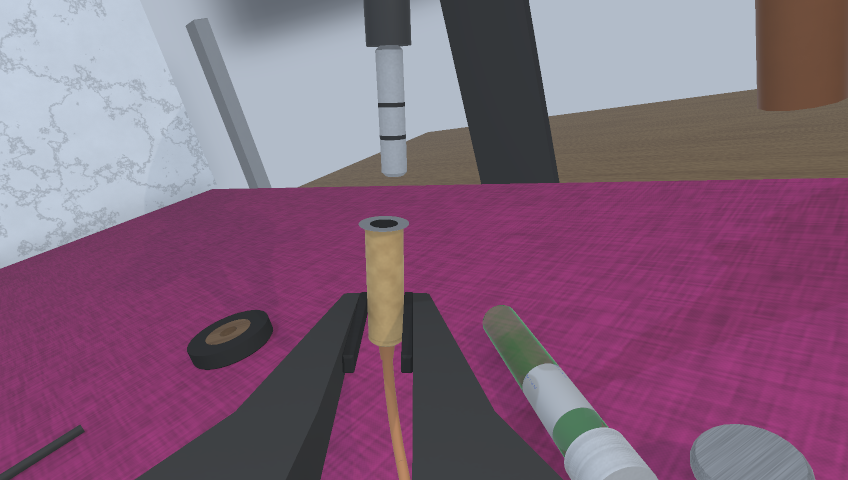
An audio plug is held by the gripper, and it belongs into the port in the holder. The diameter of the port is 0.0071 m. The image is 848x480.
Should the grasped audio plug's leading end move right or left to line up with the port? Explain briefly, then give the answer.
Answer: Tip at [394, 175], port at [384, 223]
Gap along the axis ≈ 11.5 mm
Pushed straight in, it lands at [395, 219]
Its miss has a component of 11.3 px right
Scale that way ≈ 3.95 px/mm
Offset = 11.3 / 3.95 = 2.9 mm
=> Left
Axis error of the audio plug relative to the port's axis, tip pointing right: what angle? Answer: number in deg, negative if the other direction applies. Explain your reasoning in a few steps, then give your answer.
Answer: Tip at [394, 175]
30 mm back along its center line: [388, 45]
If it were straight, that would be at [392, 45]
The difference has a component of 4.1 px left
At about 4.38 px/mm, that's 4.1 / 4.38 = 0.9 mm
Its back end leans asin(0.9 / 30) = 2° that way, so its tip points right
=> +2
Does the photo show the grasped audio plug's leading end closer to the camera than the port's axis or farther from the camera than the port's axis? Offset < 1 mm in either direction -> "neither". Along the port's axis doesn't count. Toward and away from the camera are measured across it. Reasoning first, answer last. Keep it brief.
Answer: Tip at [394, 175], port at [384, 223]
Gap along the axis ≈ 11.5 mm
Pushed straight in, it lands at [395, 219]
Its miss has a component of 3.9 px farther from the camera
Scale that way ≈ 1.21 px/mm
Offset = 3.9 / 1.21 = 3.2 mm
=> Farther
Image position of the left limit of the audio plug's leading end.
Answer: [385, 175]
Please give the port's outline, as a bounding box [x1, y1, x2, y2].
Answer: [369, 219, 398, 228]
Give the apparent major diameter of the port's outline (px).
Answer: 28
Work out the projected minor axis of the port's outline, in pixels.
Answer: 9
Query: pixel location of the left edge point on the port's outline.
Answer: [369, 223]
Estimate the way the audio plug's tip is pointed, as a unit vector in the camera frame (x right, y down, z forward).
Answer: [0.03, 0.95, 0.32]
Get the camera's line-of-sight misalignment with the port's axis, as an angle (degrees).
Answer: 72
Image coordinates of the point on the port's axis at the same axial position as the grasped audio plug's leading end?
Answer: [383, 178]
